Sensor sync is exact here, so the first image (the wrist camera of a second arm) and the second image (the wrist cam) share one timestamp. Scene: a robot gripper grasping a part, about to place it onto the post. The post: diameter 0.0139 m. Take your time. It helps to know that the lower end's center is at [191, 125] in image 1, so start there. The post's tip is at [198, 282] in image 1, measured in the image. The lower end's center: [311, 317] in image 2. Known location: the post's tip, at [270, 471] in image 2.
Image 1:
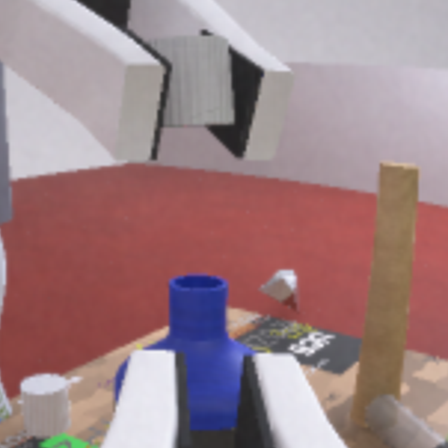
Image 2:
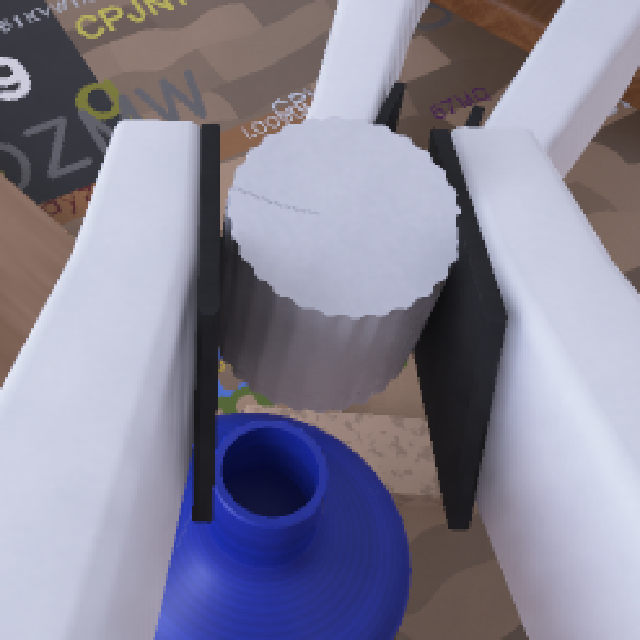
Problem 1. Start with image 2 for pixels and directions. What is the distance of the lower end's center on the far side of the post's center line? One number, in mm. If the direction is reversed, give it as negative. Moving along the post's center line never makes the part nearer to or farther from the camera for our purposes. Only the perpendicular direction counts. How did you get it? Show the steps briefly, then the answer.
Image 2: lower end at [311, 317], post at [270, 471]
Image 1: lower end at [191, 125], post at [198, 282]
Let g be the gap along the axis, d the offset away from image 2's camera, and s the offset to the right in image 2
s ≈ 1.1 mm
In image 2 it looks 14.7 mm out along the axis: 0.44 g + 0.9 d - 0.01 s = 14.7
In image 1 it looks 35.1 mm out along the axis: 0.96 g - 0.27 d - 0.07 s = 35.1
Solving: g = 36.3 mm, d = -1.4 mm
Final answer: -1.4
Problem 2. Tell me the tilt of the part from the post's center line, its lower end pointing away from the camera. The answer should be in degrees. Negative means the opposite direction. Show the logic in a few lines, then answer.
If it were straight, the part would be seen about 33° from end-on
It's seen about 28° from end-on
Its top leans 33 - 28 = 5° nearer to the camera, so its lower end points further from the camera
Final answer: 5
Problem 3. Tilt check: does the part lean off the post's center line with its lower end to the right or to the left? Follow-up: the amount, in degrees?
left, 3 deg
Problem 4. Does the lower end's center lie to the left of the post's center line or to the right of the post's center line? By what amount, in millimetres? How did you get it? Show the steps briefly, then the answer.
Lower end at [311, 317], post at [270, 471]
Gap along the axis ≈ 36.3 mm
Pushed straight on, it lands at [278, 482]
Its miss has a component of 9.8 px to the right
Scale that way ≈ 8.66 px/mm
Offset = 9.8 / 8.66 = 1.1 mm
Final answer: right, 1.1 mm
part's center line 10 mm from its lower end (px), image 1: [187, 81]
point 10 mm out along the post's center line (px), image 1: [198, 240]
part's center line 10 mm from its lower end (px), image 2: [327, 266]
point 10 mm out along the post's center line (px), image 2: [277, 432]
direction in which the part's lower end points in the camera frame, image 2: [-0.05, 0.51, 0.86]
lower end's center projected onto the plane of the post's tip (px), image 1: [192, 281]
